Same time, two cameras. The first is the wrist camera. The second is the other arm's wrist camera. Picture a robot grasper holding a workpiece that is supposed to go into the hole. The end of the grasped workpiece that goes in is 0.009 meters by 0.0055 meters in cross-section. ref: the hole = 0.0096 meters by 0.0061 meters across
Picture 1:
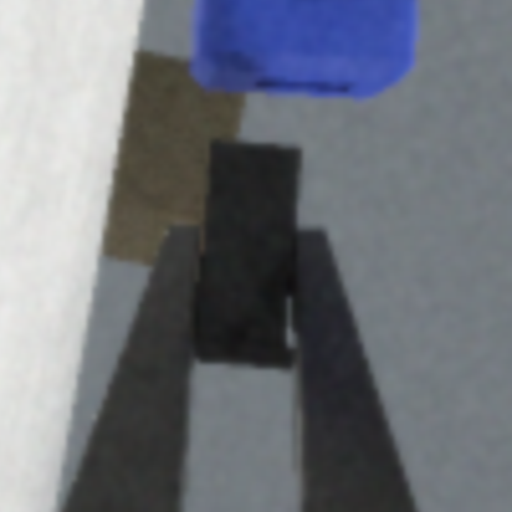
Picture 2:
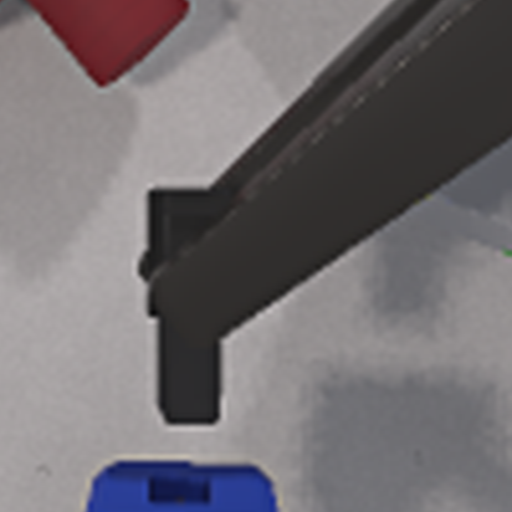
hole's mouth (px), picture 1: [303, 85]
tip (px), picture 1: [256, 145]
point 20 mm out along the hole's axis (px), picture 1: [294, 285]
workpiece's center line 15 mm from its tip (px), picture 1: [243, 296]
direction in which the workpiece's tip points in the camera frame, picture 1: [0.09, -0.99, 0.08]
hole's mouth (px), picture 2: [180, 489]
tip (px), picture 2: [187, 414]
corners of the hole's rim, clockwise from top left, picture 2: [150, 474], [211, 475], [212, 505], [147, 503]
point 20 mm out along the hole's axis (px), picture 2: [184, 281]
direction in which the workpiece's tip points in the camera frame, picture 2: [0.00, 0.96, 0.28]
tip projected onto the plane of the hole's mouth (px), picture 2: [186, 475]
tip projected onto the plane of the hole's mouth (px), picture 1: [259, 82]
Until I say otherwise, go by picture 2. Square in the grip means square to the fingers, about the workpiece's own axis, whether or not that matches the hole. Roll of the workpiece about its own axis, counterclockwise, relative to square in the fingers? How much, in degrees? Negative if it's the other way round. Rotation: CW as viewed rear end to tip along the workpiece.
0
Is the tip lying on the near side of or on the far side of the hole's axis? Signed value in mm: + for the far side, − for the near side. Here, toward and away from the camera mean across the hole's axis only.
4
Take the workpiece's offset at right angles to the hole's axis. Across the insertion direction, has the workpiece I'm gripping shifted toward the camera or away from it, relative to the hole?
It has shifted away from the camera.
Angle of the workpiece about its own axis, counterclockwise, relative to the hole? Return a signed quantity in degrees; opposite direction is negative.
6
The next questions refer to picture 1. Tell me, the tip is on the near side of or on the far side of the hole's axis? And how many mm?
1 mm to the near side
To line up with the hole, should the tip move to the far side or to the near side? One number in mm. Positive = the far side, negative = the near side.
1
